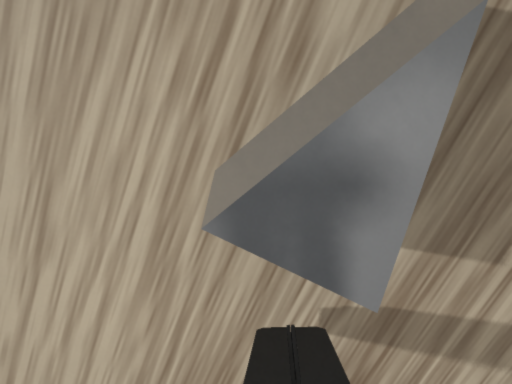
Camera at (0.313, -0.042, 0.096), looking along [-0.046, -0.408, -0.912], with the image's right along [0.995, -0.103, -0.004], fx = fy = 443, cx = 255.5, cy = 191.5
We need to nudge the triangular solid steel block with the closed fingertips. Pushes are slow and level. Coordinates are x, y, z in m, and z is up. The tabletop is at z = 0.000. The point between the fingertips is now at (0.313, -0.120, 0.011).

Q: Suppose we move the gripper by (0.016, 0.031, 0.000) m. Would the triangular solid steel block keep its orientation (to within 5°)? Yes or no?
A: No
